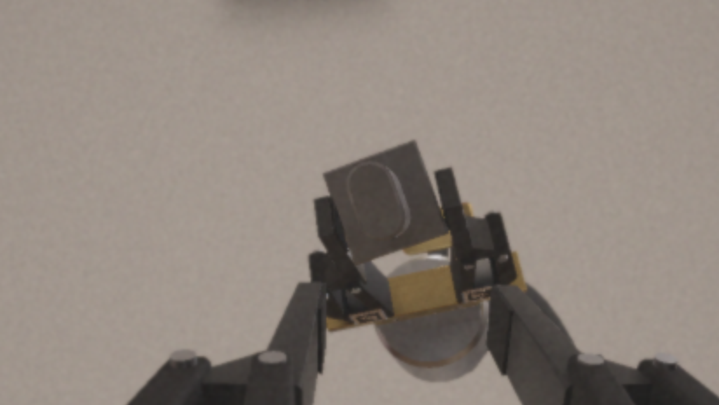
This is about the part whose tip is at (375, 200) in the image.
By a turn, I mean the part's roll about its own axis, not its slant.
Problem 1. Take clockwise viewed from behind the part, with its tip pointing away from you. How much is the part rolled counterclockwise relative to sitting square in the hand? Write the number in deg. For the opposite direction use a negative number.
-7
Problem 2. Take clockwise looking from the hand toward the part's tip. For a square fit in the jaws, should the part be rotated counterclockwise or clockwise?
Counterclockwise
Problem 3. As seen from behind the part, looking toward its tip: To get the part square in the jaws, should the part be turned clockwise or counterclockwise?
Counterclockwise
